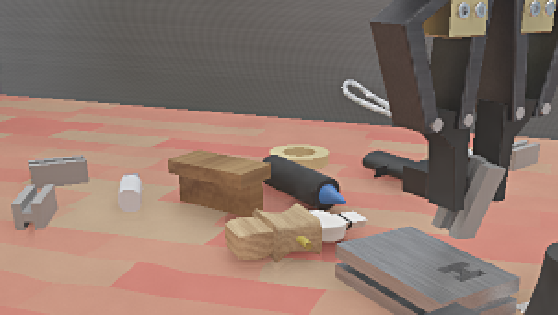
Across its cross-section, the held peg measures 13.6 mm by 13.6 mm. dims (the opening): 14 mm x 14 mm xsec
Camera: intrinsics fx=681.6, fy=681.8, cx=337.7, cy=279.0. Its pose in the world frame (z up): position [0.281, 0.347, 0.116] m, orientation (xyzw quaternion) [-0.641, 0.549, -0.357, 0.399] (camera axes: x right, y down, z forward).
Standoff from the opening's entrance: 9 mm
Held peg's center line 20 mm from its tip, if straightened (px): (457, 184)
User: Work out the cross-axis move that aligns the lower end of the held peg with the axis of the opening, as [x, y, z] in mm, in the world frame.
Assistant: [-19.8, -4.2, 0.0]
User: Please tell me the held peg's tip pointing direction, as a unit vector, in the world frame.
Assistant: [-0.06, 0.31, -0.95]
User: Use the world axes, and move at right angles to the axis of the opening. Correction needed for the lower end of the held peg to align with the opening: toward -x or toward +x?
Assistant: -x
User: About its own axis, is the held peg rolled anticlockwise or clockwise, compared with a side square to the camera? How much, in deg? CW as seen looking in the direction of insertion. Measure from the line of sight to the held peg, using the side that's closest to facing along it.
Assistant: 28.5° clockwise
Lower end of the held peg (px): (452, 231)
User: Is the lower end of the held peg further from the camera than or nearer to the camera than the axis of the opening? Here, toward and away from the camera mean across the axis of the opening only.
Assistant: Further
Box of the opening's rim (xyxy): [436, 262, 487, 280]
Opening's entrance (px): (461, 271)
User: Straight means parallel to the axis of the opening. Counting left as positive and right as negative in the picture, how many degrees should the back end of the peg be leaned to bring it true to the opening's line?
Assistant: 17.9°
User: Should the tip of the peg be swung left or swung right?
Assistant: It should be swung right.
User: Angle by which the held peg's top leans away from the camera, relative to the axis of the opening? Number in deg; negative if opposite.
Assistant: 4.3
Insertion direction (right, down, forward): [-0.02, 0.90, 0.43]
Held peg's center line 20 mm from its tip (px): (472, 187)
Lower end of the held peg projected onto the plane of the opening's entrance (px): (450, 251)
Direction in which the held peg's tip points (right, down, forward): [-0.33, 0.86, 0.39]
